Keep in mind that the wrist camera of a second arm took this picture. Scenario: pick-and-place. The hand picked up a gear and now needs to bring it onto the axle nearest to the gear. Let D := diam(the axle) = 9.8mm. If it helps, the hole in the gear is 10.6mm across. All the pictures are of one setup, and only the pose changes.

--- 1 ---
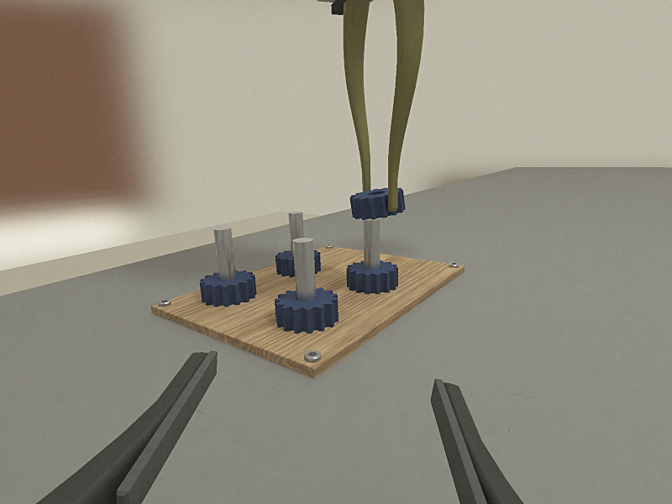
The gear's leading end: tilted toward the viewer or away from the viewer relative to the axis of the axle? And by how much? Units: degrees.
away, 3.1°
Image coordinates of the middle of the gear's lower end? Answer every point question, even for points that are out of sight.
[378, 212]
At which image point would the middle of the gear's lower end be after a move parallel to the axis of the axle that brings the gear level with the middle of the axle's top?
[378, 218]
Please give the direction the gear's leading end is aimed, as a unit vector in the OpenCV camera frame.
[0.16, 0.94, 0.29]

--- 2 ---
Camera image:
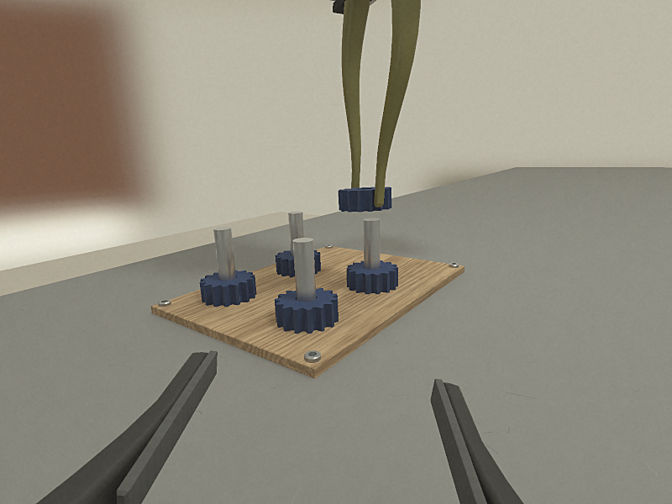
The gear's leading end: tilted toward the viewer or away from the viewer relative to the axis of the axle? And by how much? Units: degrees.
toward, 2.5°
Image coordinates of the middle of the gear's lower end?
[365, 208]
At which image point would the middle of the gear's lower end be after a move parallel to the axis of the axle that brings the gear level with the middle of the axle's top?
[365, 218]
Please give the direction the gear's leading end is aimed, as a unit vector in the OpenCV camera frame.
[0.06, 0.98, 0.21]

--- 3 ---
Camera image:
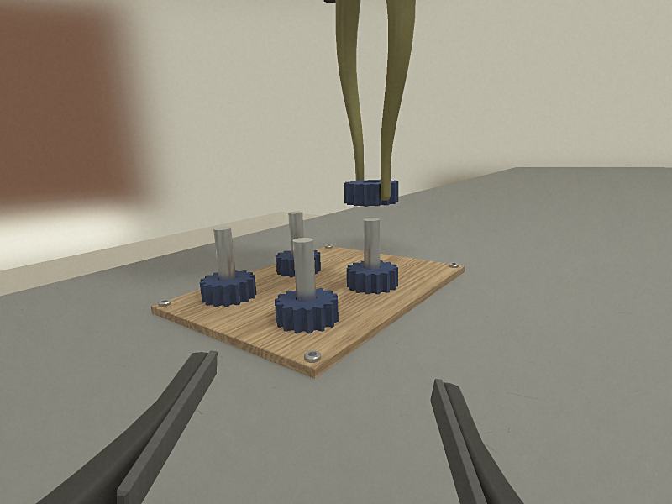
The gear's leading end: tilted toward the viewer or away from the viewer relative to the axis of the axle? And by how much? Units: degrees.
0.0°
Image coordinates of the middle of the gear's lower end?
[371, 202]
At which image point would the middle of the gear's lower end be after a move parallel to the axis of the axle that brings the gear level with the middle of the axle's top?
[371, 219]
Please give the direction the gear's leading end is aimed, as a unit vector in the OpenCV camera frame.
[0.04, 0.97, 0.25]

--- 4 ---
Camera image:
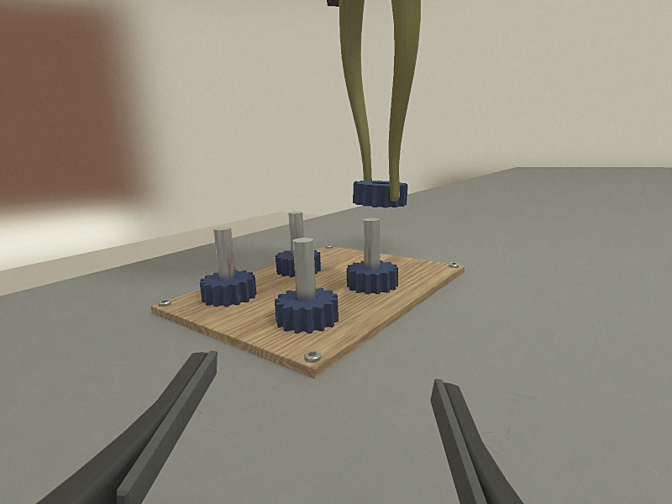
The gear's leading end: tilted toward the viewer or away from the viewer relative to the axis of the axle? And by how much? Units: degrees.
away, 0.4°
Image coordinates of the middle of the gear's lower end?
[379, 203]
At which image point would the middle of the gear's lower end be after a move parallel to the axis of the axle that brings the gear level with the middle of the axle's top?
[379, 218]
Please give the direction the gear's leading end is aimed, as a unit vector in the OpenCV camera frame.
[-0.03, 0.96, 0.27]

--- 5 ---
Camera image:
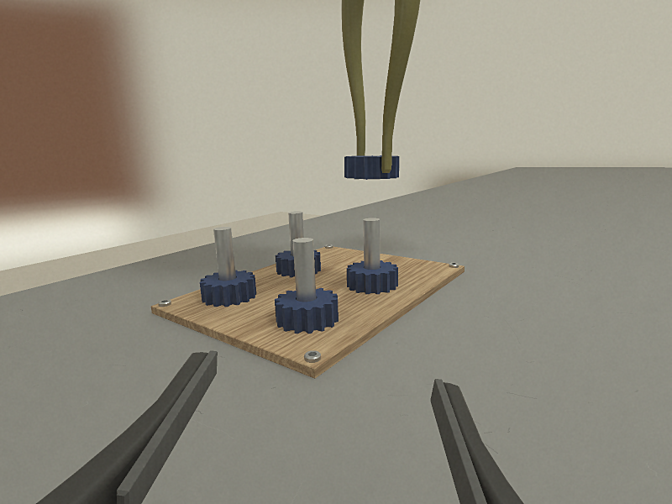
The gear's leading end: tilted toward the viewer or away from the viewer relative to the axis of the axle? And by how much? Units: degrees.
toward, 0.2°
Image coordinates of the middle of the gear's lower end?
[371, 177]
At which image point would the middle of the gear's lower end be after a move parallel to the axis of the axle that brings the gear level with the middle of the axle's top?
[372, 219]
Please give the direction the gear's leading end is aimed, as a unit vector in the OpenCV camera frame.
[0.01, 0.97, 0.25]

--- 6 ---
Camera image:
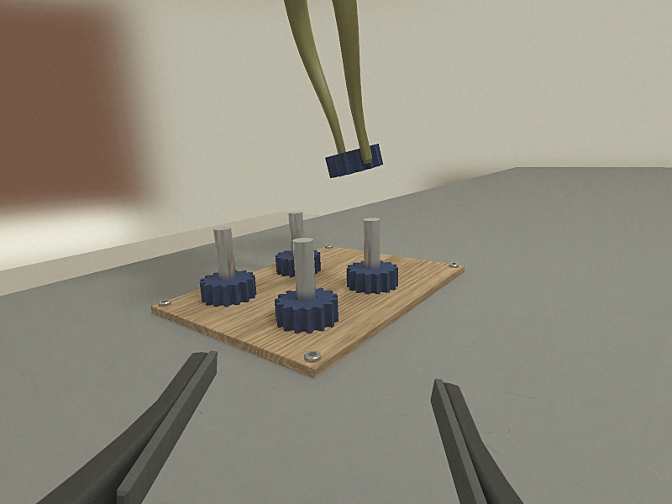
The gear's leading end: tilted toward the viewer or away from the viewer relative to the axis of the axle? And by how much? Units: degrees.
toward, 0.7°
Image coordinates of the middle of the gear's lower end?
[356, 171]
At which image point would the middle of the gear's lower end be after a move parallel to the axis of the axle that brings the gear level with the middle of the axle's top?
[357, 219]
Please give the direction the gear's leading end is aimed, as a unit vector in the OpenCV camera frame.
[0.25, 0.94, 0.22]

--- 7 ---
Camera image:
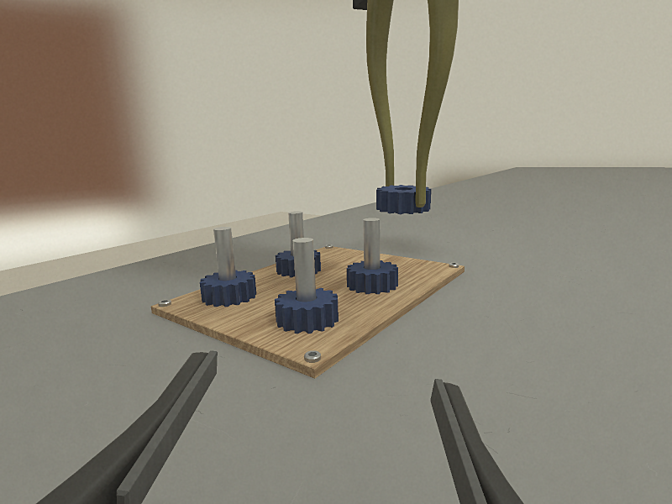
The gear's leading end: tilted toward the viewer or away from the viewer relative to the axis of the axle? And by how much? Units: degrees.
away, 2.4°
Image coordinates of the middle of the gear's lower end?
[403, 208]
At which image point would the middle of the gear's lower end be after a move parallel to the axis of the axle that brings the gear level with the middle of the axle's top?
[403, 218]
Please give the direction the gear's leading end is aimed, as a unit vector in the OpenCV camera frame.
[0.02, 0.96, 0.29]

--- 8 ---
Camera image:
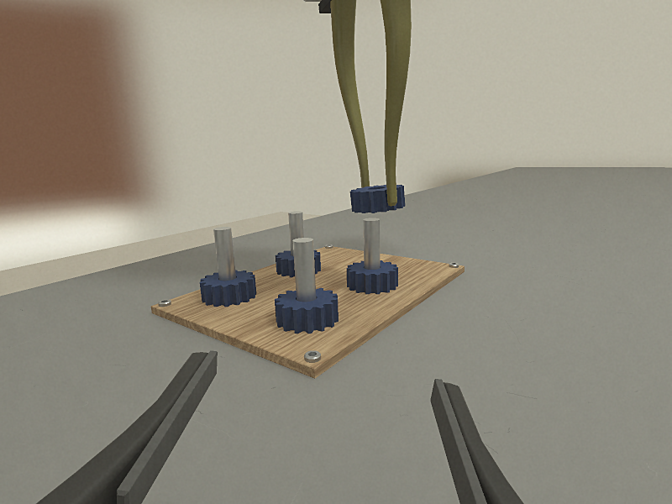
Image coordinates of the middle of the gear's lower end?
[378, 208]
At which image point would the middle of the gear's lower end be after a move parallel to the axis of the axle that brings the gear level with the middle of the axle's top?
[378, 218]
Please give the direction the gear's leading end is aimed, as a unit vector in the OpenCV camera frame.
[0.11, 0.96, 0.25]
